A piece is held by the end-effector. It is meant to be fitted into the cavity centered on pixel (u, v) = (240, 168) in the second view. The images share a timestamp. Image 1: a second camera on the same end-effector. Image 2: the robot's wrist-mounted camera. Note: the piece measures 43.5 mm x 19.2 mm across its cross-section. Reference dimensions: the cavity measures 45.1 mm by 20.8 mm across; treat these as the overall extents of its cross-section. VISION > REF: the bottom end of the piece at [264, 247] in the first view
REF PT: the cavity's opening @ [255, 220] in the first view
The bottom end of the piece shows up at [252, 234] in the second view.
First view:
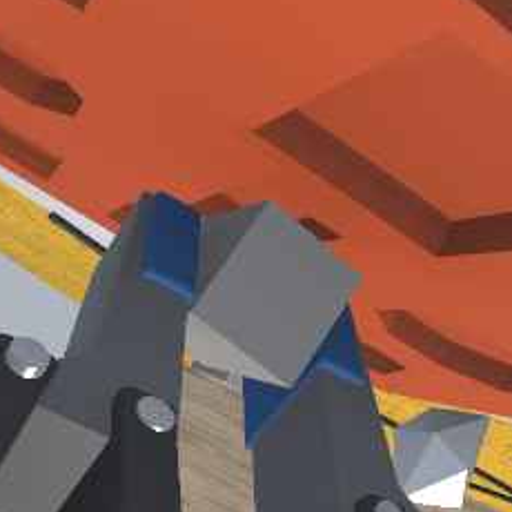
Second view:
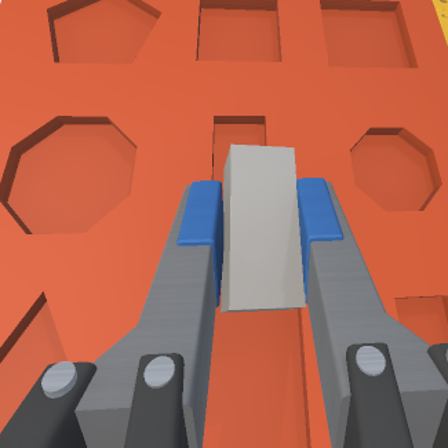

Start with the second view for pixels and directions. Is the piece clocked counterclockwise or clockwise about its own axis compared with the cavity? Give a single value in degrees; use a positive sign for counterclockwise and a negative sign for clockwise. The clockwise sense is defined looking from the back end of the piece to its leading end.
0
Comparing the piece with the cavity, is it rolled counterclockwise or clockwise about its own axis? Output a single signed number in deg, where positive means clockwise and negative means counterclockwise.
0
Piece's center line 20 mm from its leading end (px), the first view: [199, 340]
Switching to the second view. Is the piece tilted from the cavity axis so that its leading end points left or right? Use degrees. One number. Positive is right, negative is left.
-7
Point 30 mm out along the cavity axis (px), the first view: [188, 346]
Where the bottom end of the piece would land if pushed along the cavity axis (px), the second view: [251, 240]
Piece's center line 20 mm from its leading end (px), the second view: [265, 219]
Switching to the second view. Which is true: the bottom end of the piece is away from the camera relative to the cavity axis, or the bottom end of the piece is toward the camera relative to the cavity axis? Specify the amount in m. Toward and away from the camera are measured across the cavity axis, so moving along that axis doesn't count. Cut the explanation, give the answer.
Toward, 0.0257 m
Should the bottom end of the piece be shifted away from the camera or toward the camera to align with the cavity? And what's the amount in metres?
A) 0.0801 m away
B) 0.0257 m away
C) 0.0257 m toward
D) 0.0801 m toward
B
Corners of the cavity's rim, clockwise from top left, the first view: [185, 206], [253, 179], [343, 238], [257, 251]
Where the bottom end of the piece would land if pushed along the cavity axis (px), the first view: [291, 196]
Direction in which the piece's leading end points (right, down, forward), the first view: [0.56, -0.80, 0.21]
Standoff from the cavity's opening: 0.0106 m
